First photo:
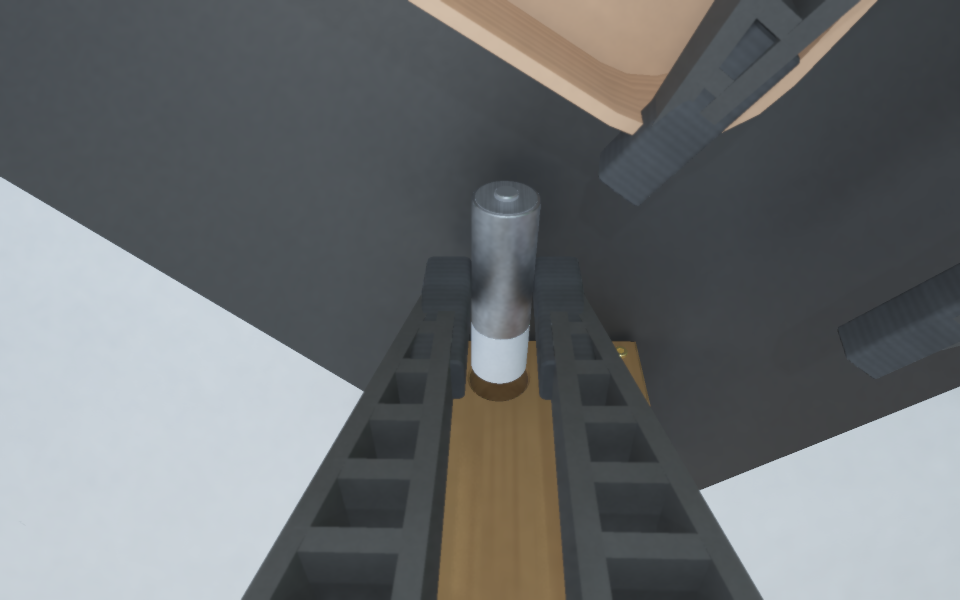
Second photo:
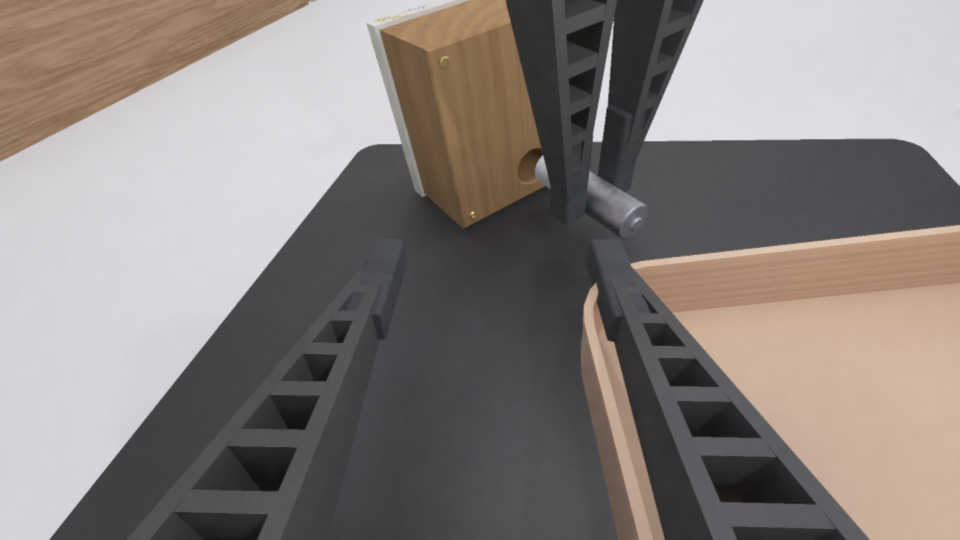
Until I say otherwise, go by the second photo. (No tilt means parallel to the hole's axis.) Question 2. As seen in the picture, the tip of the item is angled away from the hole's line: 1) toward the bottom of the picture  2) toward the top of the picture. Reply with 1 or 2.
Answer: 2
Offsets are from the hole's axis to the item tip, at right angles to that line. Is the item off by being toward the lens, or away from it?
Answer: Toward the lens, 3.4 mm.
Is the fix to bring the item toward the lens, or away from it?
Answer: Away from the lens, 3.4 mm.
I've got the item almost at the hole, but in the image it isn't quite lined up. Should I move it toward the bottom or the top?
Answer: bottom
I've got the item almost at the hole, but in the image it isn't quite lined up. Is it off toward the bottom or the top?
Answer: top
